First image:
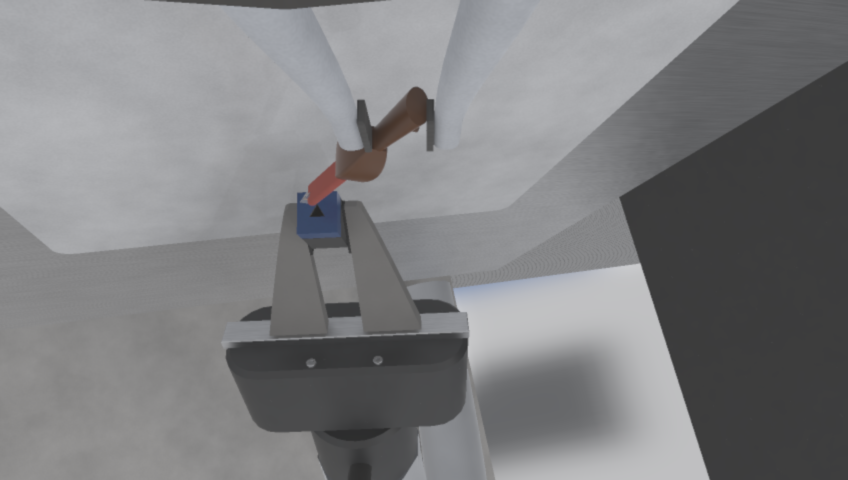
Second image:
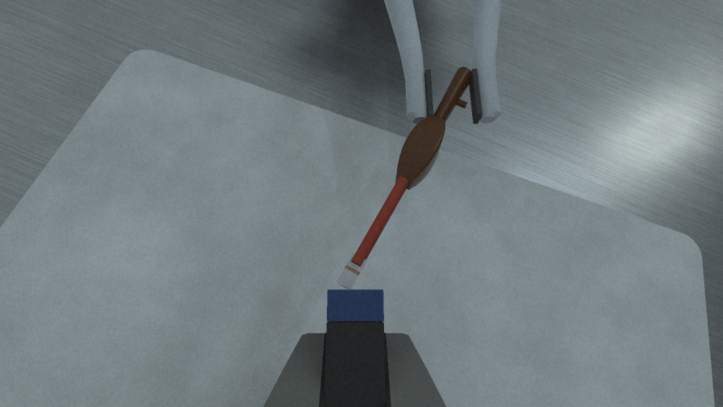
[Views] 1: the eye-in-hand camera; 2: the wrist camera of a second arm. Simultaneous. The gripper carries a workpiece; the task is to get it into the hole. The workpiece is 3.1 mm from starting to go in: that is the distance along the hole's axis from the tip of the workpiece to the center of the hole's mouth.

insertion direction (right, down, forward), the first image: [0.01, 0.20, 0.98]
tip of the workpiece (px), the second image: (343, 286)
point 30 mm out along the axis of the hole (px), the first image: (300, 191)
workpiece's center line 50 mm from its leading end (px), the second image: (413, 164)

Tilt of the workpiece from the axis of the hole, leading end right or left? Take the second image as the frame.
left

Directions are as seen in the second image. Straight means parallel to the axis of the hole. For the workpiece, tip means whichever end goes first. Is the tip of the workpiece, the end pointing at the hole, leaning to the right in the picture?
No
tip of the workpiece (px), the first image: (306, 199)
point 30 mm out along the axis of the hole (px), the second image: (355, 203)
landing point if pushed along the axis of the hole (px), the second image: (343, 296)
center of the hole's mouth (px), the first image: (317, 212)
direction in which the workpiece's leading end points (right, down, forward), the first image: [-0.48, 0.19, 0.86]

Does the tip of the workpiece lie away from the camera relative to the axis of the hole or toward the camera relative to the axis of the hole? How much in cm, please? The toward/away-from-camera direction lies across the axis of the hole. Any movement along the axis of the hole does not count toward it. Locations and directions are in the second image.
away, 0.5 cm
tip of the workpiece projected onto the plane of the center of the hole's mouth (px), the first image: (307, 201)
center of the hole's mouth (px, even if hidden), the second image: (355, 294)

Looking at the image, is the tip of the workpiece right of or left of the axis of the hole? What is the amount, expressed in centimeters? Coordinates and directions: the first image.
left, 0.4 cm

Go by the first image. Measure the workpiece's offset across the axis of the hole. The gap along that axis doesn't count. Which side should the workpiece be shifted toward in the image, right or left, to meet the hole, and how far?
Right, 4 mm
